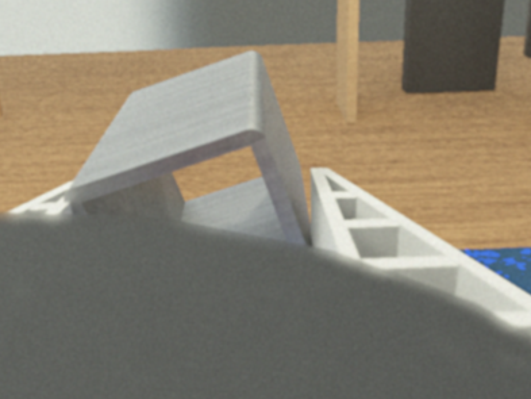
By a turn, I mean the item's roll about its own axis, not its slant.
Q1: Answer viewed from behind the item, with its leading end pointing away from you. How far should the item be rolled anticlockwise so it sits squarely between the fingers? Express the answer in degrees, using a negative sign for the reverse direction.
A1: -17
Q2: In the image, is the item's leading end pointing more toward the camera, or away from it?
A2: Away
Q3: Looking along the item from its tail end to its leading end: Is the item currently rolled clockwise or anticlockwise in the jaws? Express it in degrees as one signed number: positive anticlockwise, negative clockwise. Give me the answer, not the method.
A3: 17
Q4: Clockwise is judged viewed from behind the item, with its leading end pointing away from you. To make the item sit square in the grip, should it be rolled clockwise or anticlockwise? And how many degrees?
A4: Clockwise, 17°
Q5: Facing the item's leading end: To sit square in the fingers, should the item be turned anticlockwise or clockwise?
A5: Anticlockwise
